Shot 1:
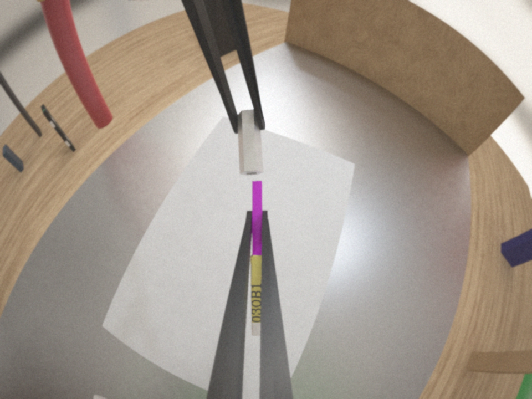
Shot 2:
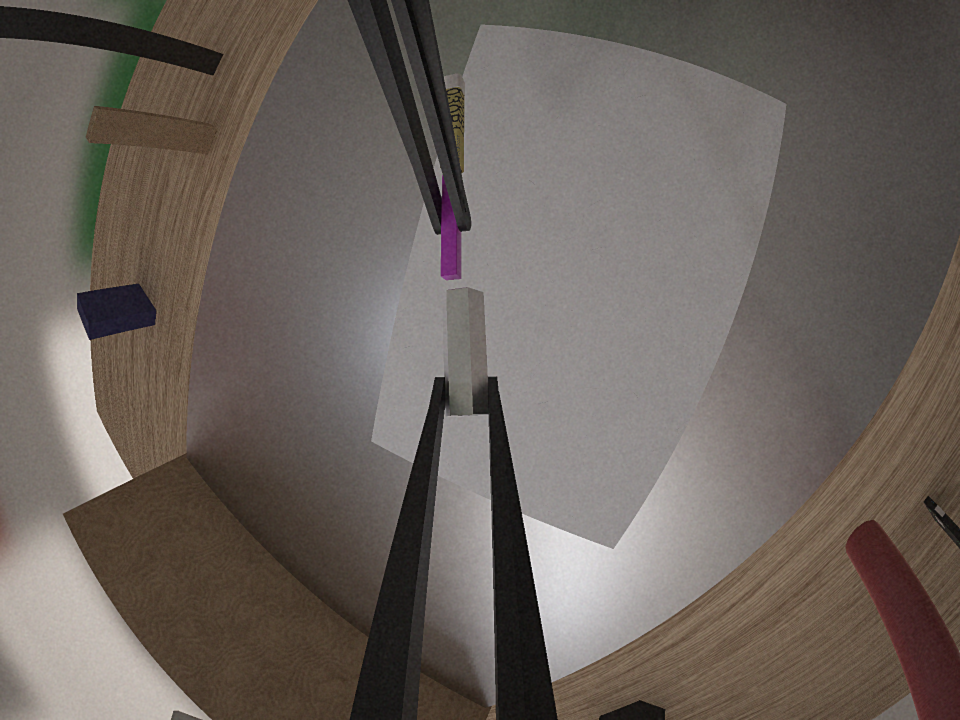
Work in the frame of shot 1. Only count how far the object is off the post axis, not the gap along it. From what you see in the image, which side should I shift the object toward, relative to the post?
The right
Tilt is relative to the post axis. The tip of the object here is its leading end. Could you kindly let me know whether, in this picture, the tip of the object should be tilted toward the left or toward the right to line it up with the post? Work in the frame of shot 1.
The tip should be tilted toward the left.
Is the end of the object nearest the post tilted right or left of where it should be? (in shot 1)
right
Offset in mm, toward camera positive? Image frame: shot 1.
-1.8 mm
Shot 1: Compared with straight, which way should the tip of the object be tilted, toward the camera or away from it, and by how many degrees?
Toward the camera, 6°
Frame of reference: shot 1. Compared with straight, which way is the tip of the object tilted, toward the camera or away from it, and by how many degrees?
Away from the camera, 6°
